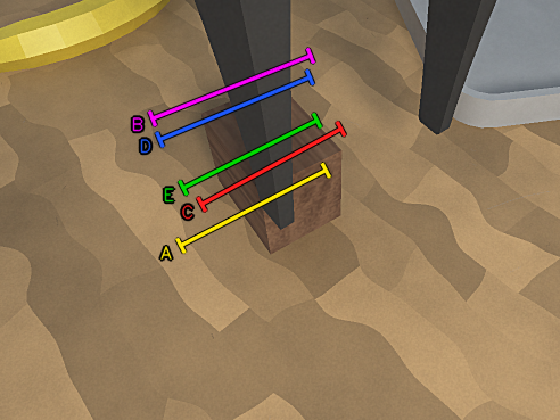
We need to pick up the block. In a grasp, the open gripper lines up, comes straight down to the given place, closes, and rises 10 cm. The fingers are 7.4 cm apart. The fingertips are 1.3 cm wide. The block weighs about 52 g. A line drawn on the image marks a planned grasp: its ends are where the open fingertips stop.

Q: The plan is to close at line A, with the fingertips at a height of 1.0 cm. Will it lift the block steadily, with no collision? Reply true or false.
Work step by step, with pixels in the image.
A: Open fingertips: [180, 245] and [325, 170]
Way in: clear.
The fingers overlap it by 3.4 cm from their tips.
Width at the pads: 3.7 cm
Once gripped, the pads press on it head-on.
Weight: about 52 g
Center of mass: [274, 166], 0.6 cm horizontally from the middle of where it's gripped
The pads can hold that.
Answer: true
